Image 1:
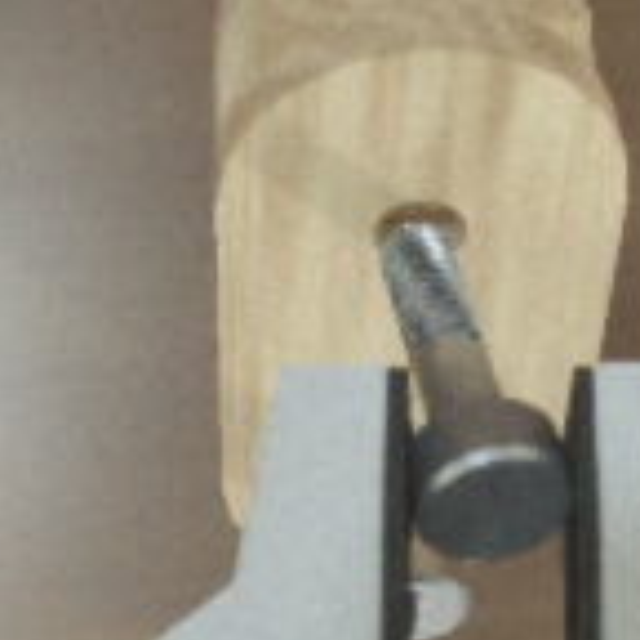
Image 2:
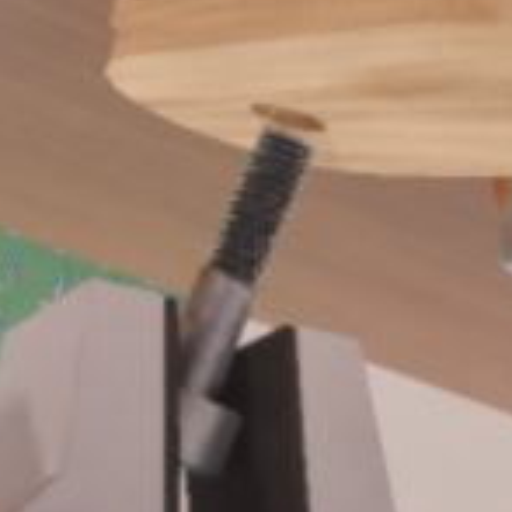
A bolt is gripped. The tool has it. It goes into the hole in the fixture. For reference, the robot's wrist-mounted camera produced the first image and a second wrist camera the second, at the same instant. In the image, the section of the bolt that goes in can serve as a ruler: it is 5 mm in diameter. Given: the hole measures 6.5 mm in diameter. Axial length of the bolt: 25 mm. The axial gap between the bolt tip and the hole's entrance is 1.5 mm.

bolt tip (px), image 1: (414, 250)
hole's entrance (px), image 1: (419, 234)
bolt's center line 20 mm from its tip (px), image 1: (479, 453)
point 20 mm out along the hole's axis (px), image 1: (449, 469)
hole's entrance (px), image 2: (288, 117)
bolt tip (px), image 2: (289, 137)
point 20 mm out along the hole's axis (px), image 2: (227, 378)
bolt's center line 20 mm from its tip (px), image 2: (186, 383)
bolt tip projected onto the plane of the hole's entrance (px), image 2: (293, 120)
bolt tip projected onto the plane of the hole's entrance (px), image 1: (412, 234)

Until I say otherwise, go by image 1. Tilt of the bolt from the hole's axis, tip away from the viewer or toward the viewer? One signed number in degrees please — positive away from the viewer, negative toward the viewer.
8

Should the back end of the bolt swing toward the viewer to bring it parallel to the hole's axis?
no

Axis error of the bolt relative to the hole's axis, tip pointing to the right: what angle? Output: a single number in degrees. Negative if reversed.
-7

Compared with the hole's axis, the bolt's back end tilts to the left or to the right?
right
